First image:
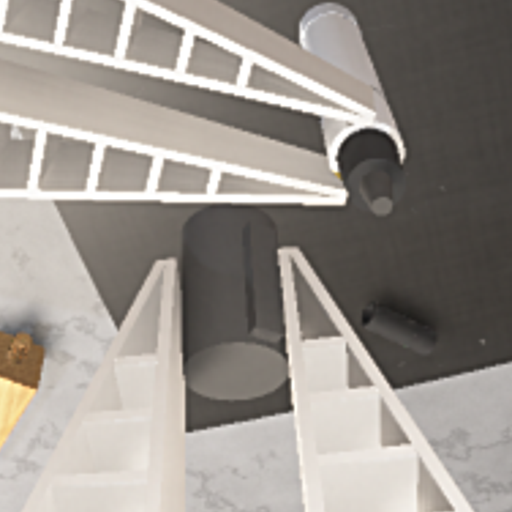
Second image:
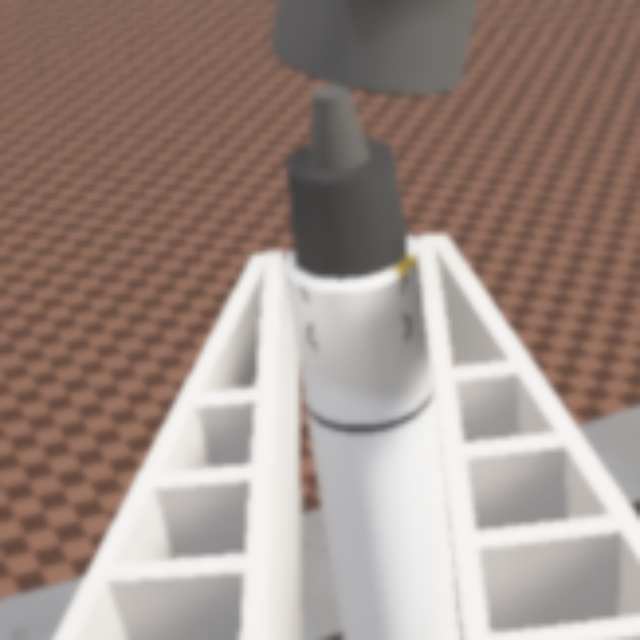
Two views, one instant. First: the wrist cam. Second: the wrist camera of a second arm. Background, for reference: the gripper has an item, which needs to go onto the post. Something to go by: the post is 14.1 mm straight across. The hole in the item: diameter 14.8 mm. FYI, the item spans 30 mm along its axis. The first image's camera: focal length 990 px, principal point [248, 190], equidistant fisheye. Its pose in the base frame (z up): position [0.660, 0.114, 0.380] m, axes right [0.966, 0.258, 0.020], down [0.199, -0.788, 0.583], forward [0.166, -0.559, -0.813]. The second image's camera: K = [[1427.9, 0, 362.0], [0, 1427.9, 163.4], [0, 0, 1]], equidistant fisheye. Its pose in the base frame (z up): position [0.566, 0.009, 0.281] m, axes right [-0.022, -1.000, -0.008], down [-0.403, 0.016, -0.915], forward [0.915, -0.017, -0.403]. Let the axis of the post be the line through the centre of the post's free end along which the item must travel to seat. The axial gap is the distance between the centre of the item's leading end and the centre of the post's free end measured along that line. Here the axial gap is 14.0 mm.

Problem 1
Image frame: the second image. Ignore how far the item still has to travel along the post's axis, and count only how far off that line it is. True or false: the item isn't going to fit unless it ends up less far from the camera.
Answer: False

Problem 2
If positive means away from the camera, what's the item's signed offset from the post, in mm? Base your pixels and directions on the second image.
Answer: -30.7 mm
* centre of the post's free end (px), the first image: [382, 206]
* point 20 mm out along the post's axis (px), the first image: [399, 262]
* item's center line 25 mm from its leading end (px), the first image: [234, 348]
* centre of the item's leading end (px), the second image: [365, 65]

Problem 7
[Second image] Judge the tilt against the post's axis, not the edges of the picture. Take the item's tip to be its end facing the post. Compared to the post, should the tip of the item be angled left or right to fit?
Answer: Right.

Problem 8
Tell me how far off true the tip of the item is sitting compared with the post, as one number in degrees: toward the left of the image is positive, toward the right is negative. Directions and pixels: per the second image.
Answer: 17°
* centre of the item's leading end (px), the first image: [229, 234]
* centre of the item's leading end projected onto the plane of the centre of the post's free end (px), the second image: [381, 203]

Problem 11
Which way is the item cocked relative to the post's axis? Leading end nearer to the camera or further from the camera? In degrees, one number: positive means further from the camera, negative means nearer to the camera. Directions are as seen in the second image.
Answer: -5
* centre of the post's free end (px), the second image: [330, 91]
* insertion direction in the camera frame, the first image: [-0.04, -0.50, 0.87]
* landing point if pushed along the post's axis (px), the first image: [227, 195]

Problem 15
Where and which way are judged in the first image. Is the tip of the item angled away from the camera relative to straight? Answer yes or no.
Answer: no
